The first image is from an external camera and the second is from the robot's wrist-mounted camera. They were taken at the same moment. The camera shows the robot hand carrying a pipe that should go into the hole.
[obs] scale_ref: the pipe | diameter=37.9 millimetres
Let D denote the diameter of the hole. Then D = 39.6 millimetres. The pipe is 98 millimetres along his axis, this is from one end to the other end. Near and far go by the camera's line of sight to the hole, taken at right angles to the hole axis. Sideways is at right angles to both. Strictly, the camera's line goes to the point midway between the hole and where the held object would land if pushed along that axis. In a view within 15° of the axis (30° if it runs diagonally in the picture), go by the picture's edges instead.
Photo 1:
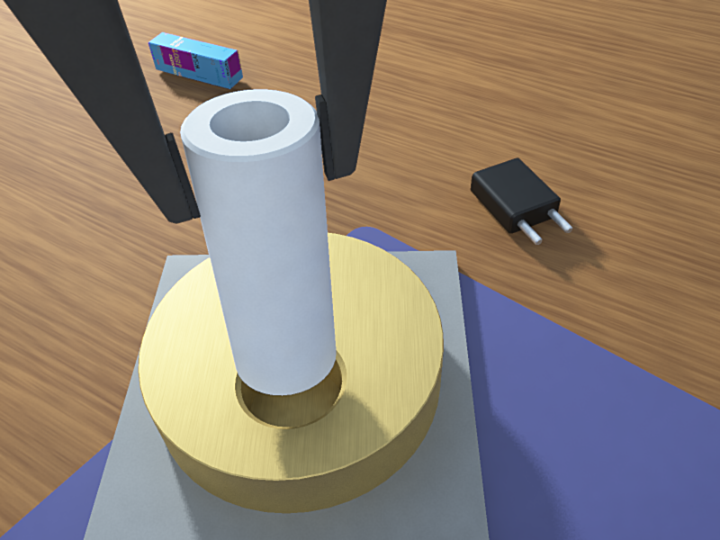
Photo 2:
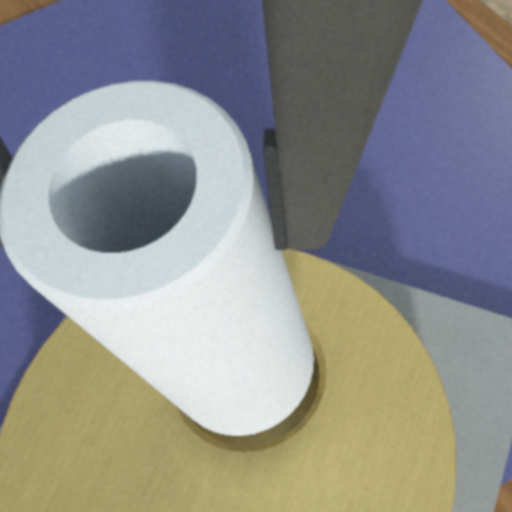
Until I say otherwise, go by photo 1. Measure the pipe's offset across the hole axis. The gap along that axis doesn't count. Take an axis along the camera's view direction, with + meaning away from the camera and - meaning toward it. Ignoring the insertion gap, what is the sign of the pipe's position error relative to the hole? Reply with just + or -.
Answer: +
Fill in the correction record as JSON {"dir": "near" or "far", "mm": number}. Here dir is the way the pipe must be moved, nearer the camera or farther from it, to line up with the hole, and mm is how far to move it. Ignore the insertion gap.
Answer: {"dir": "near", "mm": 2}
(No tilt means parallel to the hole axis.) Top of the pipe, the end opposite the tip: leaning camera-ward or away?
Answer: Away
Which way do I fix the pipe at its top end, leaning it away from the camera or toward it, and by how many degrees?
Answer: Toward the camera, 5°
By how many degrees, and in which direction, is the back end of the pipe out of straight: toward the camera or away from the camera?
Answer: 5°, away from the camera
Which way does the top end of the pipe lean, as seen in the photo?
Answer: Right
